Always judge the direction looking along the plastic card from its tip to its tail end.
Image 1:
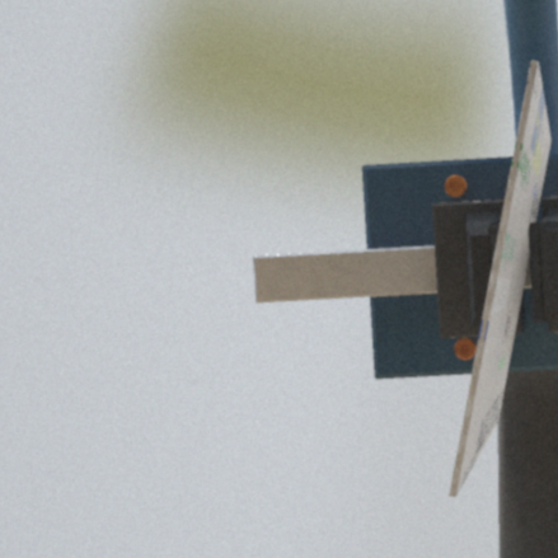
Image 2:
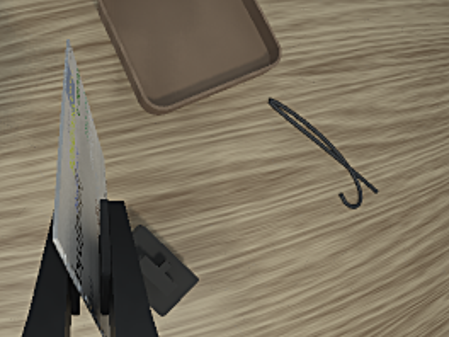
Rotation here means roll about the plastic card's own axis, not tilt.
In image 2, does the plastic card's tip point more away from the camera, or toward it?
Away

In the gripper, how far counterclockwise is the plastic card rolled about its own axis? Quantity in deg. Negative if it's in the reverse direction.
-14
